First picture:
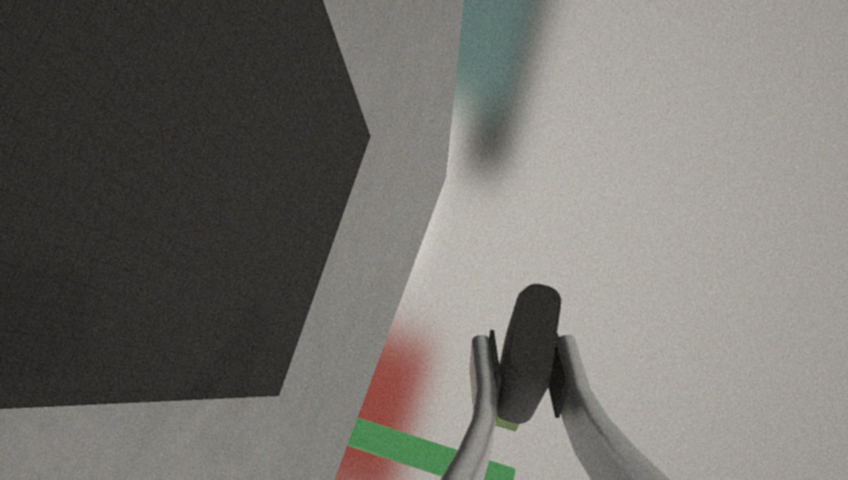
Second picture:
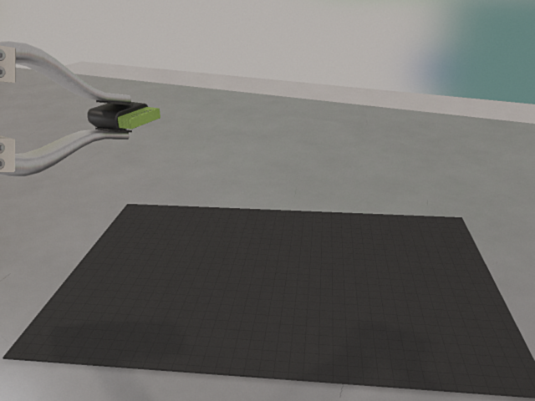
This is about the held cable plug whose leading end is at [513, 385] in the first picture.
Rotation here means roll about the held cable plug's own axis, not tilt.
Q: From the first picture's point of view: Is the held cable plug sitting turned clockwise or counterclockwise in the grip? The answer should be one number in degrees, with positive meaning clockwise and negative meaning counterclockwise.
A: 17

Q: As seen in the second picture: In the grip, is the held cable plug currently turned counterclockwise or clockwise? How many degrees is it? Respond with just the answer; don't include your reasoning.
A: counterclockwise, 17 degrees

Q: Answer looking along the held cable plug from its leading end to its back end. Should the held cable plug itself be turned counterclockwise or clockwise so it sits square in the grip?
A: clockwise

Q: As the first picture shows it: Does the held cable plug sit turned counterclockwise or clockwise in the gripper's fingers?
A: clockwise
